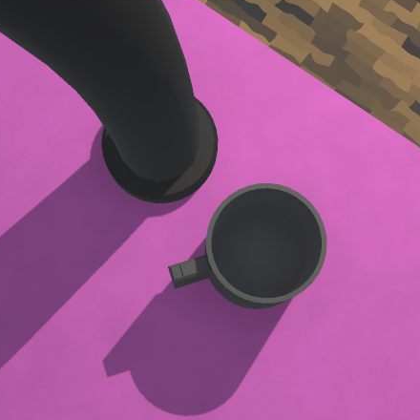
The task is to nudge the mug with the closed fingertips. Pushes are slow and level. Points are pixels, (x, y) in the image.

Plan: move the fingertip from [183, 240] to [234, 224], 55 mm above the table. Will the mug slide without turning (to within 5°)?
No.
